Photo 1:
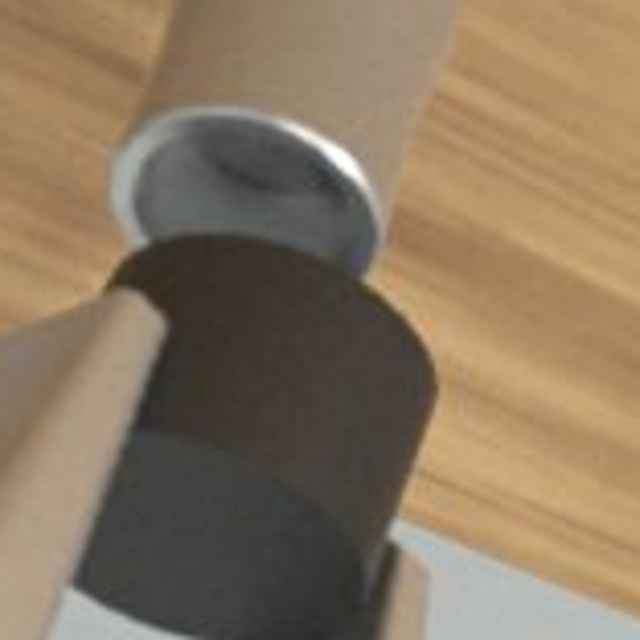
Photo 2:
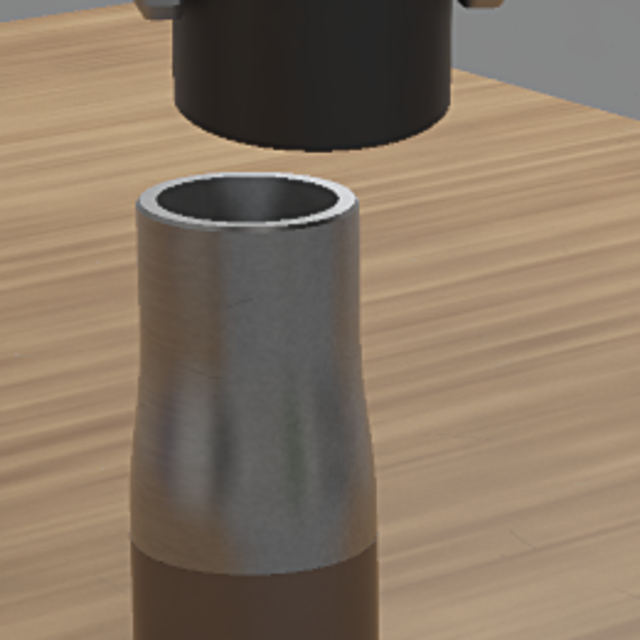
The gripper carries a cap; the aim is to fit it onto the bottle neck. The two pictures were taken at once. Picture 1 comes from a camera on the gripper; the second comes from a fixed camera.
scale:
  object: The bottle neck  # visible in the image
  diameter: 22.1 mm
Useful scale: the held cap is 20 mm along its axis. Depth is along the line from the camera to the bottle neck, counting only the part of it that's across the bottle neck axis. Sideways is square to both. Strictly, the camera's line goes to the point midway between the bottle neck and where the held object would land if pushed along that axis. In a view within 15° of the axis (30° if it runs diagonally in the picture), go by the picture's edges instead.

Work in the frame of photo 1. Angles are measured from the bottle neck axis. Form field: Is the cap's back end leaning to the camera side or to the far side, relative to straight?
The back end leans 5.8° to the far side.
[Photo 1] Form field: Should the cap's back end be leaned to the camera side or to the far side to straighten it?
The back end should be leaned 5.8° to the camera side.
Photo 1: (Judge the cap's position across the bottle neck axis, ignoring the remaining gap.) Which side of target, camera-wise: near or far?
Far.
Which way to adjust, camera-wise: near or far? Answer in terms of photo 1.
Near.
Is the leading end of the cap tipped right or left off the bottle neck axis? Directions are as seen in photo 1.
right
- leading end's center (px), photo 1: (273, 350)
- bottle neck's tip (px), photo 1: (245, 217)
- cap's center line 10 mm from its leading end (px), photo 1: (231, 446)
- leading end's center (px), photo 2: (312, 101)
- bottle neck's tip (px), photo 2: (247, 198)
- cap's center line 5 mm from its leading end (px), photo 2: (312, 52)
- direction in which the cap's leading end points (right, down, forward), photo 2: [-0.04, 0.84, 0.54]
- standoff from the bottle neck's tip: 9.4 mm
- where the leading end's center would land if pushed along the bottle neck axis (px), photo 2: (313, 195)
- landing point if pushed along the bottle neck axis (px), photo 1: (297, 270)
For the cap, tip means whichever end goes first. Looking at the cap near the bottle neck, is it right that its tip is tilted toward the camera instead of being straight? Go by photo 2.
No
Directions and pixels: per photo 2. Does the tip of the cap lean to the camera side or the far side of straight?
It leans to the far side, by 7.9°.
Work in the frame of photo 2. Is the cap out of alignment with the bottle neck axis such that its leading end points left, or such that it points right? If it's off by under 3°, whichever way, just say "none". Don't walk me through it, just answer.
none
